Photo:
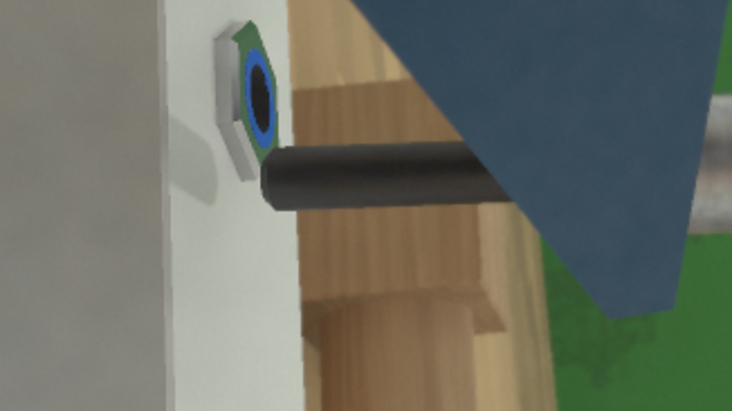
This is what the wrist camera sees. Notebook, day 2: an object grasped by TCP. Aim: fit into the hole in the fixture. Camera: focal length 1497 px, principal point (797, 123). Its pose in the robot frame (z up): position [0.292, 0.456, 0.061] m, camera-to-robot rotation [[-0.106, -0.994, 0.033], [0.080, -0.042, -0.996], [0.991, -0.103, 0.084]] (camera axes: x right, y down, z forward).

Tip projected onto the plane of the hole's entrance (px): (242, 182)
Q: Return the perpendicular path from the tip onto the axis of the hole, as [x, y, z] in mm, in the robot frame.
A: [5.5, -5.8, 0.0]
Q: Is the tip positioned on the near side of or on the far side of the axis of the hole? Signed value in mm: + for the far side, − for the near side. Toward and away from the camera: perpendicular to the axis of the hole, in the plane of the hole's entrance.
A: -6.1
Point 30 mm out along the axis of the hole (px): (715, 53)
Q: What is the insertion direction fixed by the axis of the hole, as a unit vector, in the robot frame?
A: [0.00, 0.00, -1.00]
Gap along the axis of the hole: 1.5 mm
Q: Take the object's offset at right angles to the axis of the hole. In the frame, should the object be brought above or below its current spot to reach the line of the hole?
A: Above
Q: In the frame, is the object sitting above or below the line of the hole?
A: Below
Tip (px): (266, 179)
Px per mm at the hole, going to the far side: 4.1
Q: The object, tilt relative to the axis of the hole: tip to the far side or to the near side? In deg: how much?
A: Far side, 1°
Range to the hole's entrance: 10.4 cm
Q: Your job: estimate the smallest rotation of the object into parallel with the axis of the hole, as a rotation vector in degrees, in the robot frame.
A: [0, 4, 0]
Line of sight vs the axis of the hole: 75°
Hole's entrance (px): (259, 98)
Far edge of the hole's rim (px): (268, 98)
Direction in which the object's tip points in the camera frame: [-1.00, 0.04, -0.08]
